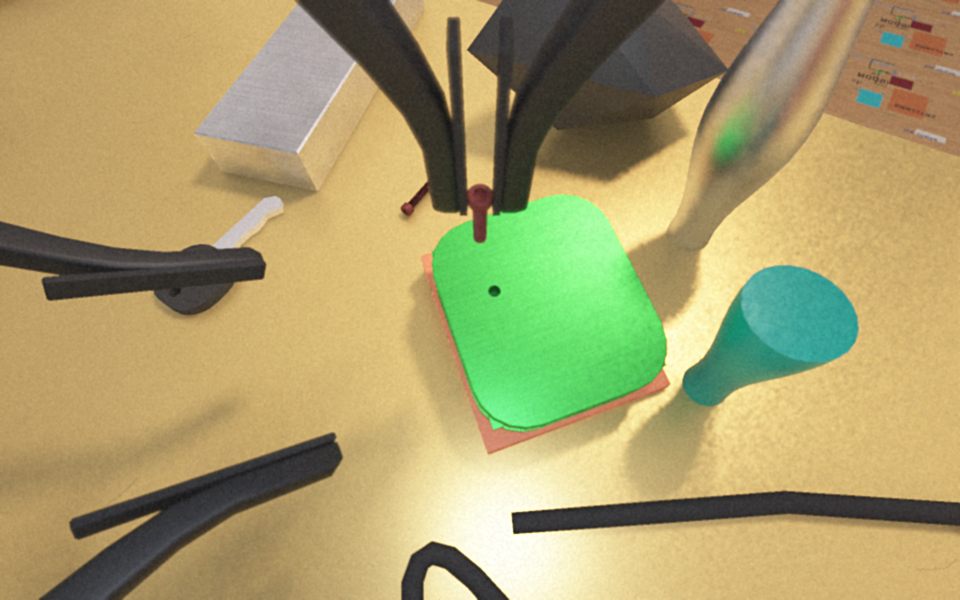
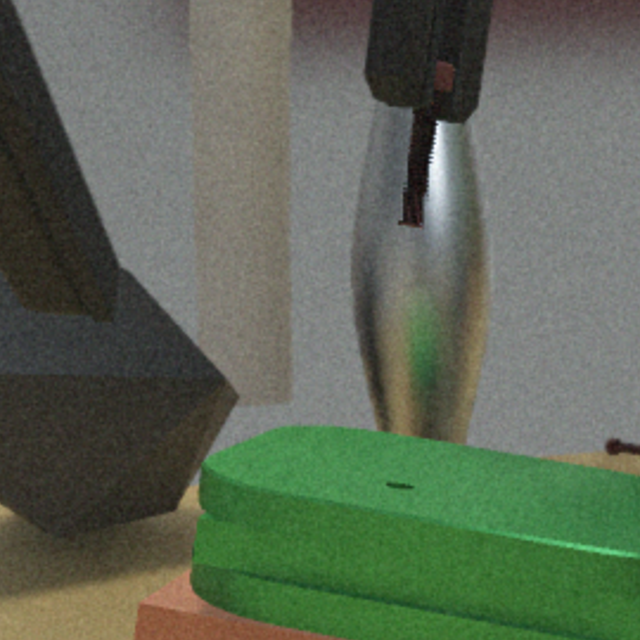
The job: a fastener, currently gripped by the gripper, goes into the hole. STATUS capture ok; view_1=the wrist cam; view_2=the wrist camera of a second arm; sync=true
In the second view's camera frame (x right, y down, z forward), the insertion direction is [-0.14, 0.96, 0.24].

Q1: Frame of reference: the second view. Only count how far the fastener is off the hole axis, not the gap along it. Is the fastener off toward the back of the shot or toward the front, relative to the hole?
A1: Toward the front

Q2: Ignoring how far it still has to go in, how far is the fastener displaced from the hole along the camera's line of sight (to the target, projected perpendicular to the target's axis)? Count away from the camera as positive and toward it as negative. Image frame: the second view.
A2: -3.0 mm

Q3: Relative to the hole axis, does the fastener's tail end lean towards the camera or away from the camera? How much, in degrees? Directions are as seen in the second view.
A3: 0°

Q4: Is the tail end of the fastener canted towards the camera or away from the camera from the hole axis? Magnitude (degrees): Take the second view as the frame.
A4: 0°

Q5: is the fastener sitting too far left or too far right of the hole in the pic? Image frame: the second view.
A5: too far left

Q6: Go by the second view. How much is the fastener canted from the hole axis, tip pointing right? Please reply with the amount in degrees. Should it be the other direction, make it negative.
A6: 0
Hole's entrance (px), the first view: (494, 291)
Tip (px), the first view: (479, 237)
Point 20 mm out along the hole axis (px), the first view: (497, 259)
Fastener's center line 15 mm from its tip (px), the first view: (479, 198)
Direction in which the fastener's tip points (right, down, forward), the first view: [0.00, 0.34, 0.94]
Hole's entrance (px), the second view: (399, 486)
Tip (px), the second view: (410, 226)
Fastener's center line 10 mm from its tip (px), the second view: (424, 129)
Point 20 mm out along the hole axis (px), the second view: (424, 312)
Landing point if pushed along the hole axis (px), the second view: (375, 487)
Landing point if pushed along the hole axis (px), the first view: (479, 288)
